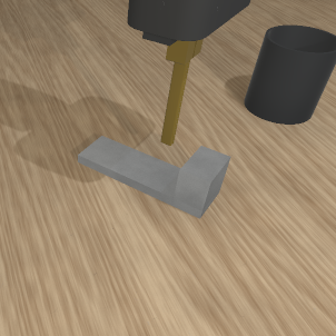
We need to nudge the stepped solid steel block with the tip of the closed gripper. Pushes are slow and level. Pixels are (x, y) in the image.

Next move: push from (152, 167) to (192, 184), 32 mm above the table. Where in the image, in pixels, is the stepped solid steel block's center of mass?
(168, 174)

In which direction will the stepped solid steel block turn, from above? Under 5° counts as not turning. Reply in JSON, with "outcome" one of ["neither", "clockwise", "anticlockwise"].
{"outcome": "anticlockwise"}
